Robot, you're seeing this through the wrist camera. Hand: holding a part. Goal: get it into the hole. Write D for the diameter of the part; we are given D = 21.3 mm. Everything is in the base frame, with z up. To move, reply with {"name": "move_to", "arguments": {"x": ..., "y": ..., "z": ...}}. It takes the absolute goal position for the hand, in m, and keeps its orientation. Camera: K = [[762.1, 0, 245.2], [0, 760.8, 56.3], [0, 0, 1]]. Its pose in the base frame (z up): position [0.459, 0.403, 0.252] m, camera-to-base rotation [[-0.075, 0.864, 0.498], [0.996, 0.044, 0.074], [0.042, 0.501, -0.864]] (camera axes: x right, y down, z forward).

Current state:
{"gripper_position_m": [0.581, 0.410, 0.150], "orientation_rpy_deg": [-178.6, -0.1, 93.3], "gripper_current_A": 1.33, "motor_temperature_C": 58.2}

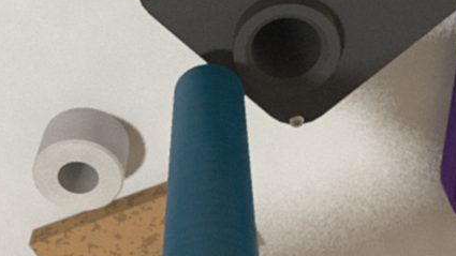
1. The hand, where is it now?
[0.581, 0.410, 0.150]
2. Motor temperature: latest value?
58.2 C
